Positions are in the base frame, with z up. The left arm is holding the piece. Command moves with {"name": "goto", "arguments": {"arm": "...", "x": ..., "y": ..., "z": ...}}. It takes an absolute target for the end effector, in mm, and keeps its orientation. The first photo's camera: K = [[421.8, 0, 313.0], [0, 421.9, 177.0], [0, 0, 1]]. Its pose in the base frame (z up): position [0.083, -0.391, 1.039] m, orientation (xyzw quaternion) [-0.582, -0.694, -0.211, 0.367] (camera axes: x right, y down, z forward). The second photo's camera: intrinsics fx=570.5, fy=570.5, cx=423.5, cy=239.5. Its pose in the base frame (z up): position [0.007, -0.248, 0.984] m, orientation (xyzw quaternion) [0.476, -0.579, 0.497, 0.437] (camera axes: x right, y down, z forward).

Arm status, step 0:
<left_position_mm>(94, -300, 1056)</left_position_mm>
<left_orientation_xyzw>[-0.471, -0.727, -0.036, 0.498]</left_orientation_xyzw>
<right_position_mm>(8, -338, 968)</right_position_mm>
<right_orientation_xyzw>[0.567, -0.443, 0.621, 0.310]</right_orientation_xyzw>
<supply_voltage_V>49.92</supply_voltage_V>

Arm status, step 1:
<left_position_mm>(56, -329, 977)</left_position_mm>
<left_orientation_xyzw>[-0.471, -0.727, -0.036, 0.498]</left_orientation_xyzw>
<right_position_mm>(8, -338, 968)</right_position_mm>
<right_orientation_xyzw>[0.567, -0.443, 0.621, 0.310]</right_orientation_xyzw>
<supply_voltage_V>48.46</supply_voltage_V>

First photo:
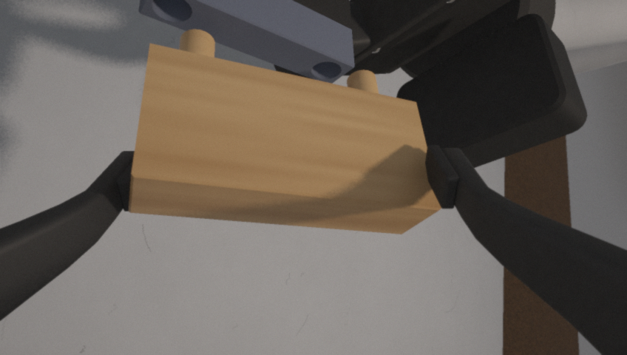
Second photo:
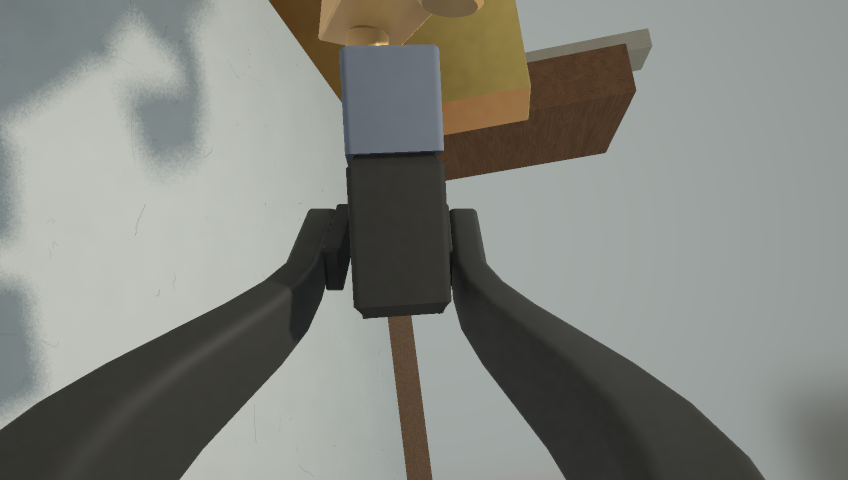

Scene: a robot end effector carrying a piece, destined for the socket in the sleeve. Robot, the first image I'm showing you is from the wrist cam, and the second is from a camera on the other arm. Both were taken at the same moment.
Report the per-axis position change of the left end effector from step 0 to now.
(-38, -29, -79)
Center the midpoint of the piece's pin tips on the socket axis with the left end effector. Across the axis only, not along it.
{"name": "goto", "arguments": {"arm": "left", "x": 56, "y": -335, "z": 974}}
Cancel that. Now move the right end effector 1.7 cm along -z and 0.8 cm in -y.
{"name": "goto", "arguments": {"arm": "right", "x": 8, "y": -346, "z": 951}}
